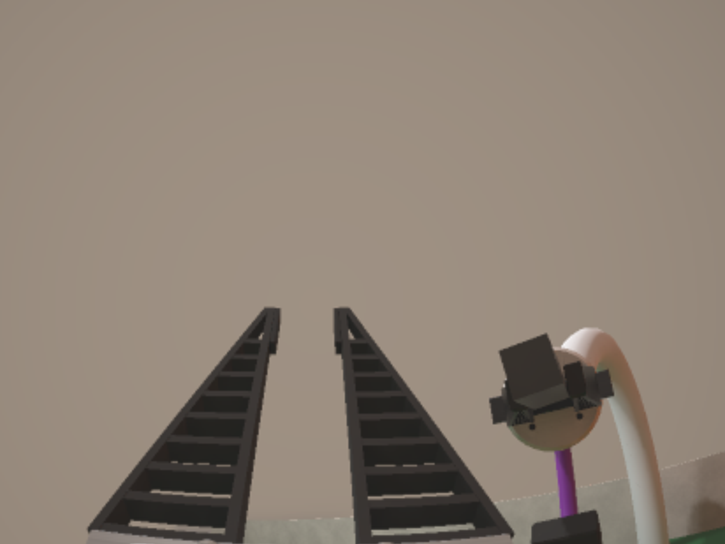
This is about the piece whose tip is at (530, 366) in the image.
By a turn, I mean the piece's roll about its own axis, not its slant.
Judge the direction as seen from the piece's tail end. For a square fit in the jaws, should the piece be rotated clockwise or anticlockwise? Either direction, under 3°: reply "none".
Anticlockwise
